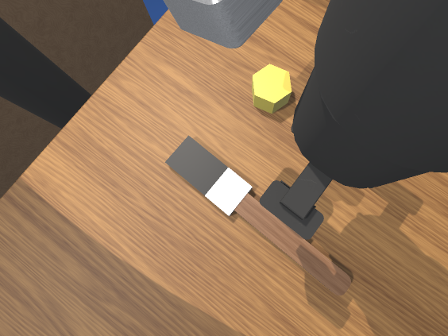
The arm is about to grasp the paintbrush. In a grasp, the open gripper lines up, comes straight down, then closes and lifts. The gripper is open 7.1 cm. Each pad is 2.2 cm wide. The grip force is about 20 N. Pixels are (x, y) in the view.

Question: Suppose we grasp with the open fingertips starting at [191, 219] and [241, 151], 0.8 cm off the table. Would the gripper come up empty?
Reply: No
